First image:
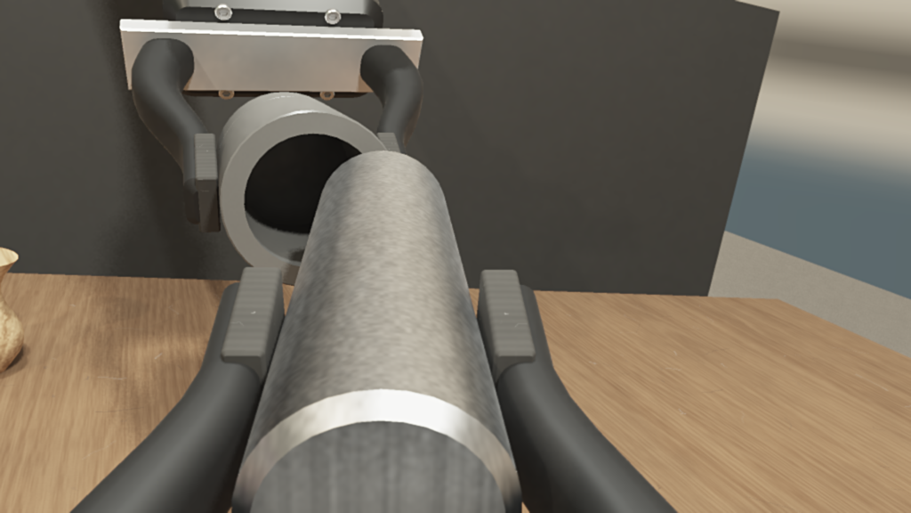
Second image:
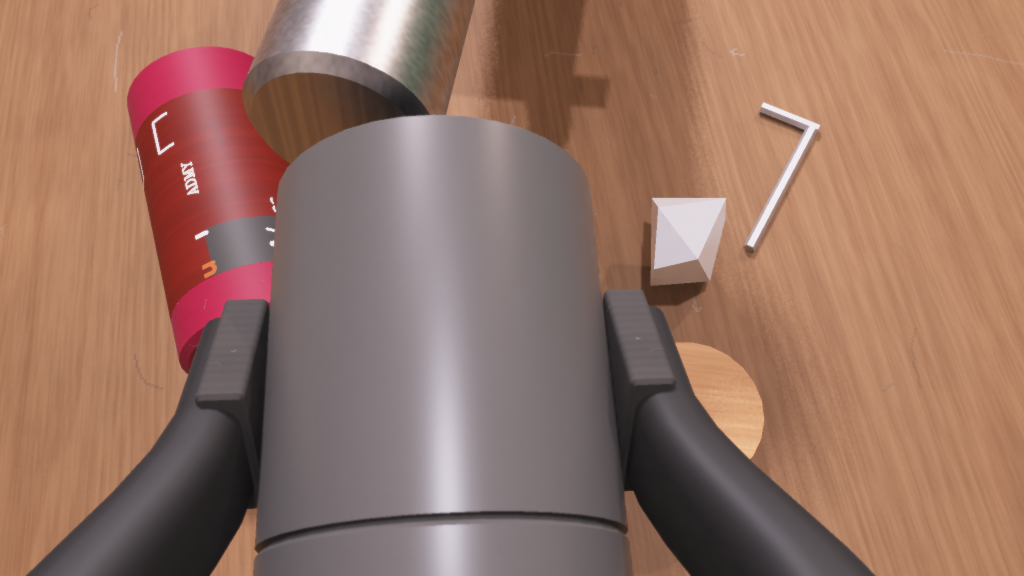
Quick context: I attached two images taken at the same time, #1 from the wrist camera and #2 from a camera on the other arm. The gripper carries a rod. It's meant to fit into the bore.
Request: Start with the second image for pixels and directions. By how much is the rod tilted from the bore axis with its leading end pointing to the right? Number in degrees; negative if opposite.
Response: -13

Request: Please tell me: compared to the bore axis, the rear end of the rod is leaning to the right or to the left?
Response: right

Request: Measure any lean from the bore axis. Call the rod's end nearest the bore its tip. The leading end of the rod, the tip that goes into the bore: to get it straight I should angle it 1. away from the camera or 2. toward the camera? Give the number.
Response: 1

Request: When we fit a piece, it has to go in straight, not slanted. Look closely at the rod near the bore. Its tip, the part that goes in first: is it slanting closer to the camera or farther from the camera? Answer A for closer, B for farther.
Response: A

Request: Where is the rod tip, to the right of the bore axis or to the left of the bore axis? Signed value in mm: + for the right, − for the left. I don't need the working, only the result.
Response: -14.1

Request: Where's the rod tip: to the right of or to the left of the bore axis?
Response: left
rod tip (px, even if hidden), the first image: [383, 210]
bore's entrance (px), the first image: [314, 202]
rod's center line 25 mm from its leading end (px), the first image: [382, 246]
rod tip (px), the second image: [337, 134]
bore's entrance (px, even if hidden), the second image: [436, 205]
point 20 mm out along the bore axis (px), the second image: [433, 90]
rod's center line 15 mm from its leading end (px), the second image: [362, 60]
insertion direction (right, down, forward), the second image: [0.06, 0.91, -0.41]
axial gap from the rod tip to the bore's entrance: 12.2 mm
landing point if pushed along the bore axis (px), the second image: [335, 207]
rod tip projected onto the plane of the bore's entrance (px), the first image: [372, 200]
